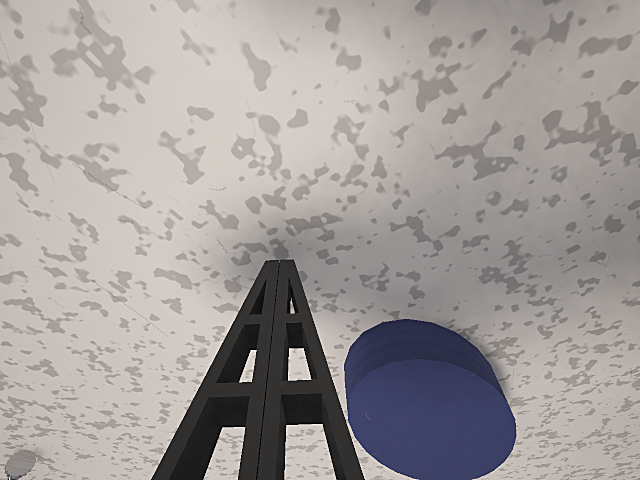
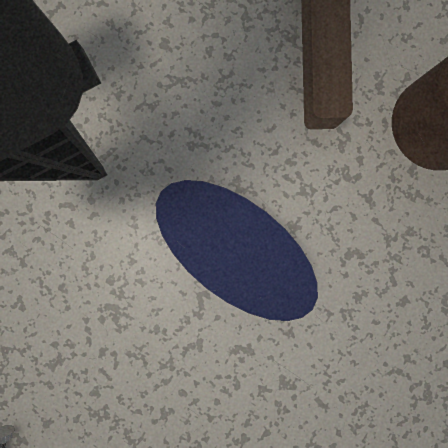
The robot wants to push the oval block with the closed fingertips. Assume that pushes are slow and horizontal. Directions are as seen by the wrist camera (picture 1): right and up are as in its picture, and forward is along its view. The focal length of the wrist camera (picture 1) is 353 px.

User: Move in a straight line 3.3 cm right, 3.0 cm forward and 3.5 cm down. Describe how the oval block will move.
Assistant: It slides along with almost no turn.
